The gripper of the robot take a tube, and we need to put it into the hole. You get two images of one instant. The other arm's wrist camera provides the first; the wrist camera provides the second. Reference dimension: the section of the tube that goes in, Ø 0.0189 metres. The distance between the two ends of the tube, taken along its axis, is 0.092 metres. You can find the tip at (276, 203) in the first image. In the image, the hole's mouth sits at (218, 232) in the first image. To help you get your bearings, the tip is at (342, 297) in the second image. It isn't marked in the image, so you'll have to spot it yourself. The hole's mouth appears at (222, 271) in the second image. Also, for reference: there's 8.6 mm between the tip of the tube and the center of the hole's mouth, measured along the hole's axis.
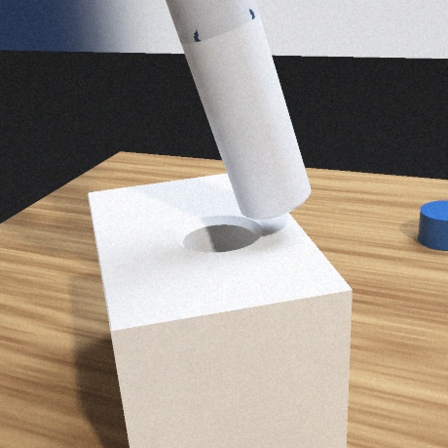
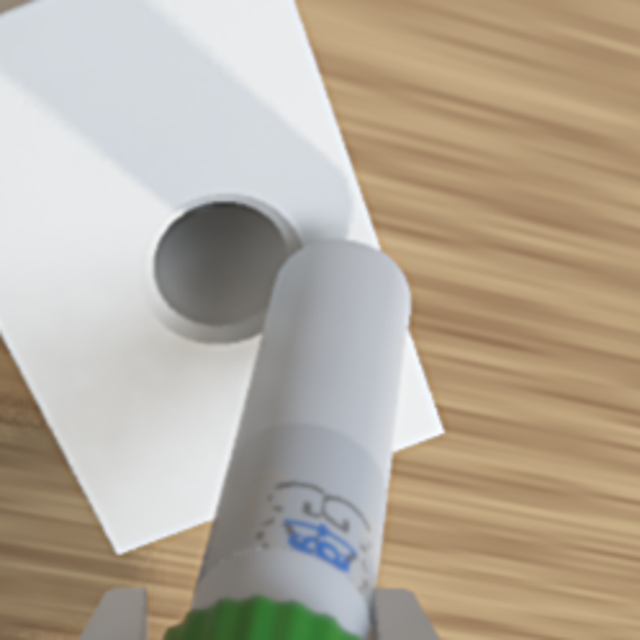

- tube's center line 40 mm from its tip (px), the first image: (226, 50)
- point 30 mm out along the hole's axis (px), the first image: (211, 122)
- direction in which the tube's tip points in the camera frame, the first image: [0.33, 0.82, 0.46]
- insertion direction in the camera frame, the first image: [0.07, 0.87, 0.49]
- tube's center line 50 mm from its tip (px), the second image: (300, 516)
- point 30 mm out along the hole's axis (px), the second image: (249, 379)
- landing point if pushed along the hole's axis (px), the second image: (332, 268)
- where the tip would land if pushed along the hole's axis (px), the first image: (277, 233)

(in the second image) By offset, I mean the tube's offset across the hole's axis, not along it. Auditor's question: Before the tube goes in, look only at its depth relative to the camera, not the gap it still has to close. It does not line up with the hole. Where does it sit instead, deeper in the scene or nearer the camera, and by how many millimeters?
Deeper in the scene, 5 mm

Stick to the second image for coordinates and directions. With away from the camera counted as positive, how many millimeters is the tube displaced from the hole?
5 mm

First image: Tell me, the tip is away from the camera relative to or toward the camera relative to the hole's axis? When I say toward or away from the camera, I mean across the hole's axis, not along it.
toward

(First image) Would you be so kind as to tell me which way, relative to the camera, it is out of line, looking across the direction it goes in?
Toward the camera
